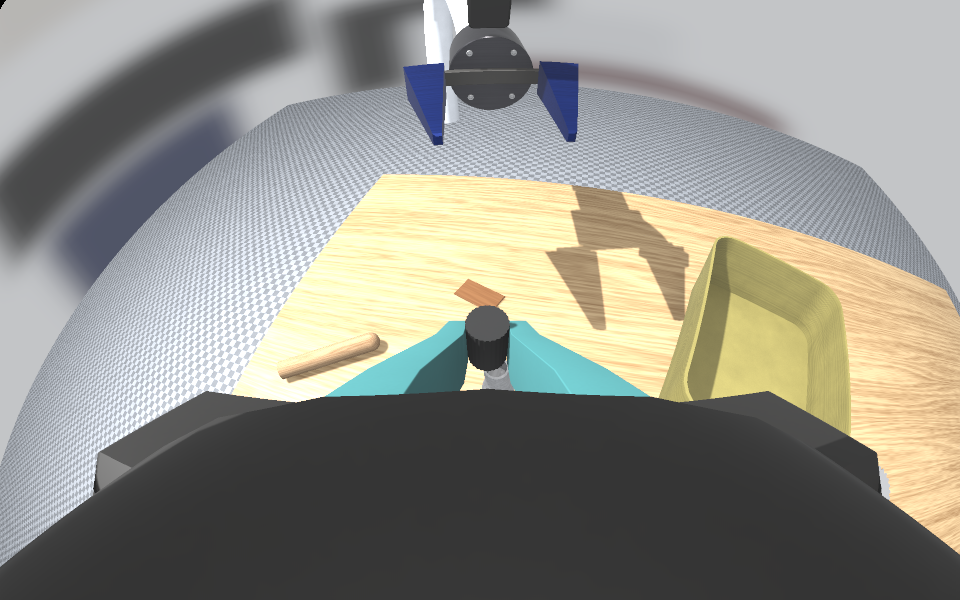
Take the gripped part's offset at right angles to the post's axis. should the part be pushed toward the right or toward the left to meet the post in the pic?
toward the right

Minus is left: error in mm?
-3.5 mm

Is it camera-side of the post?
Yes.

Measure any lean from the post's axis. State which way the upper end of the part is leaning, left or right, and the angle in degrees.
Right, 4 degrees

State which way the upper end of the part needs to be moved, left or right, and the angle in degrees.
Left, 4 degrees
